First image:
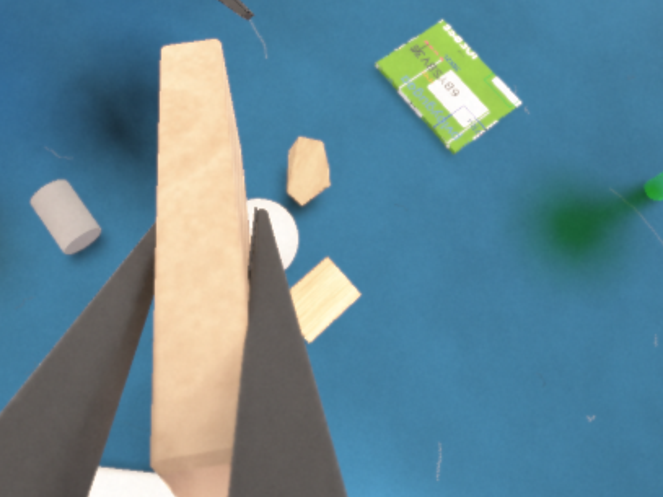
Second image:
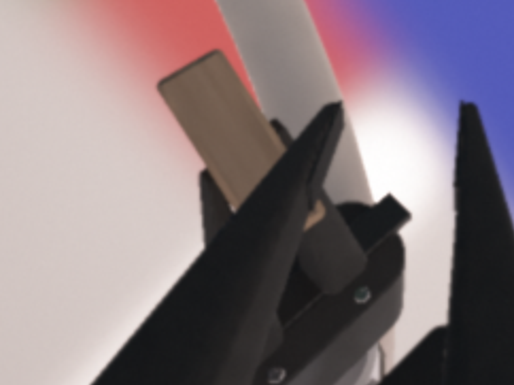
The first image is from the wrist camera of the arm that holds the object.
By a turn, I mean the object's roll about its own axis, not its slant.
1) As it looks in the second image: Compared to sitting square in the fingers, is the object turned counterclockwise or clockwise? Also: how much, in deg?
clockwise, 4 deg
